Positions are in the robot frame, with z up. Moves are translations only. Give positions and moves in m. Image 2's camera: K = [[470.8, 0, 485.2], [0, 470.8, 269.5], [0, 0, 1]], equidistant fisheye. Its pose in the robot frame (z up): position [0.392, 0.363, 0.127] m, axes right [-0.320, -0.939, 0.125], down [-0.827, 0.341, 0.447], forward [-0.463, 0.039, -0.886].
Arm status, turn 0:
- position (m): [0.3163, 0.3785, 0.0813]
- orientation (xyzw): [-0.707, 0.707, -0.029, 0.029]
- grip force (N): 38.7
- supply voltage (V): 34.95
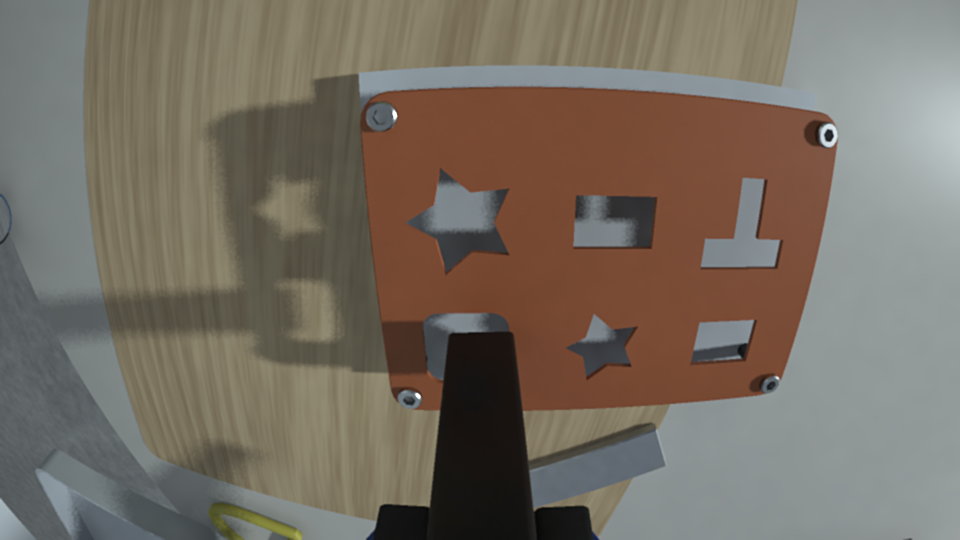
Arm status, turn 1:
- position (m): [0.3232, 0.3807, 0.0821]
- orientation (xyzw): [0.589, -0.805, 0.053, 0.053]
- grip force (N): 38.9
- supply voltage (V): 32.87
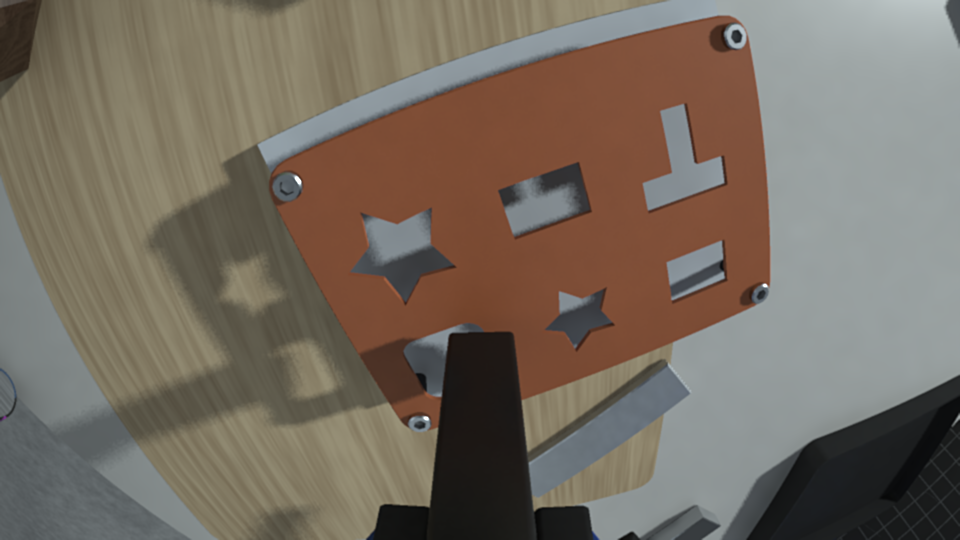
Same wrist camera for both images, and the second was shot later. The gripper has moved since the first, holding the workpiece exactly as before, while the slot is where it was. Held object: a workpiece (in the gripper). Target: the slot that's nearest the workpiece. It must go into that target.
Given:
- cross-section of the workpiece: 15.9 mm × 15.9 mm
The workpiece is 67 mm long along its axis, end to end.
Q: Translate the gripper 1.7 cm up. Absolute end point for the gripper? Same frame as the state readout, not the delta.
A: [0.3232, 0.3807, 0.0991]
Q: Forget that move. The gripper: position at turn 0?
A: [0.3163, 0.3785, 0.0813]
